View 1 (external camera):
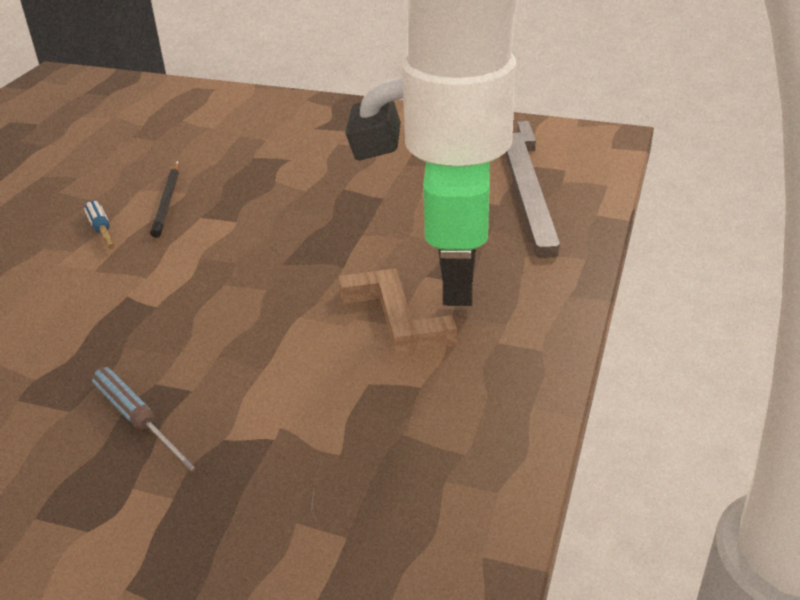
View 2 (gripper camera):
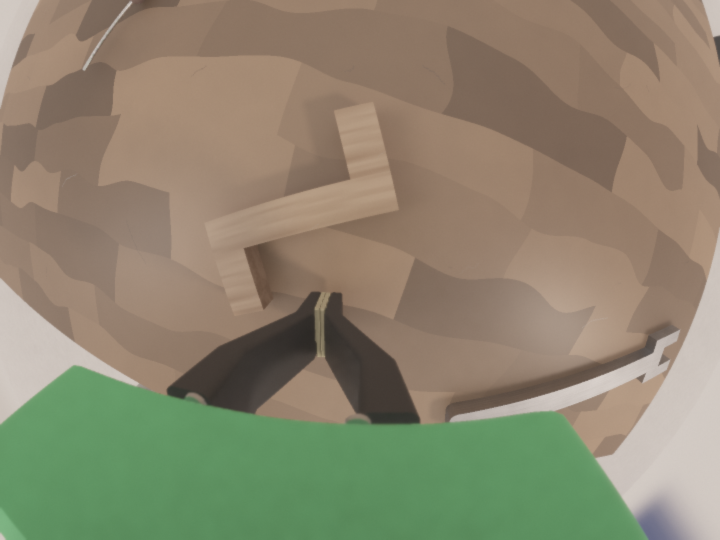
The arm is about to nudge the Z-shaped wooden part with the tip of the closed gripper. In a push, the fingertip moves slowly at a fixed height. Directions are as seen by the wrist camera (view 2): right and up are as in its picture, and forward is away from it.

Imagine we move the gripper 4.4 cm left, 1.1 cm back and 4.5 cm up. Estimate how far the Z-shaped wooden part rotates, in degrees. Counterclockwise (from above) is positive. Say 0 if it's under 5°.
-25
